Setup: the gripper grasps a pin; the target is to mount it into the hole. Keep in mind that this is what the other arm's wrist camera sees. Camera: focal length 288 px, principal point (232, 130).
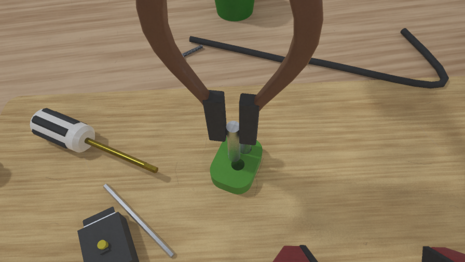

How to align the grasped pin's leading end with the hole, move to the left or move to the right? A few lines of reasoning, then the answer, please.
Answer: Lower end at (234, 156), hole at (237, 164)
Gap along the axis ≈ 1.1 mm
Pushed straight in, it lands at (234, 157)
Its miss has a component of 3.3 px to the left
Scale that way ≈ 1.38 px/mm
Offset = 3.3 / 1.38 = 2.4 mm
=> right
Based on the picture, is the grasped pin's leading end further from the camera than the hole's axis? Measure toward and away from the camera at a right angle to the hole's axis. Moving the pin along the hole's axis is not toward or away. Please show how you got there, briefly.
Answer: Lower end at (234, 156), hole at (237, 164)
Gap along the axis ≈ 1.1 mm
Pushed straight in, it lands at (234, 157)
Its miss has a component of 7.2 px further from the camera
Scale that way ≈ 1.23 px/mm
Offset = 7.2 / 1.23 = 5.9 mm
=> yes
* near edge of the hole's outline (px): (238, 170)
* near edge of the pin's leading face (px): (234, 161)
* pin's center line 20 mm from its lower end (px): (233, 142)
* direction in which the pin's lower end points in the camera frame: [0.02, 0.54, 0.84]
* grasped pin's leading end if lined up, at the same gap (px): (237, 163)
